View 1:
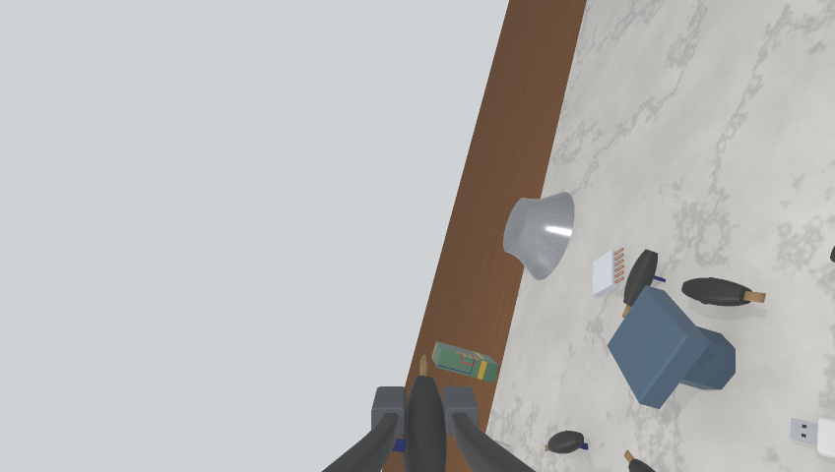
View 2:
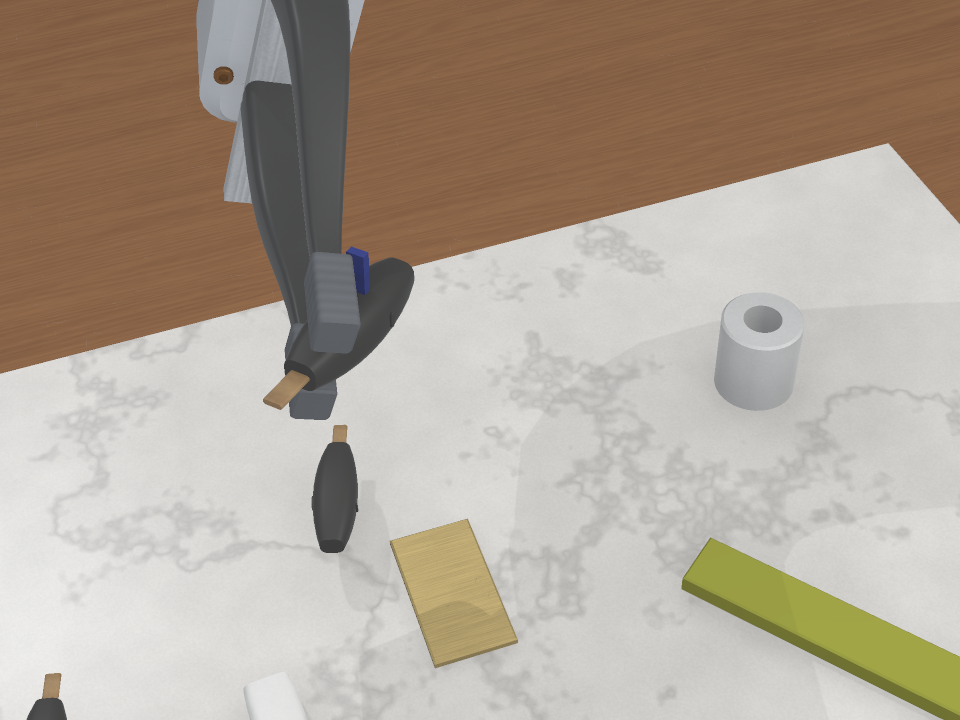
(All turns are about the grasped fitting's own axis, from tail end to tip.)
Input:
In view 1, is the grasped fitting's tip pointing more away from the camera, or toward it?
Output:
Away

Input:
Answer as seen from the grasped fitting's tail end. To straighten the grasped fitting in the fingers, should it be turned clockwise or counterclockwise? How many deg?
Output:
Counterclockwise, 17°
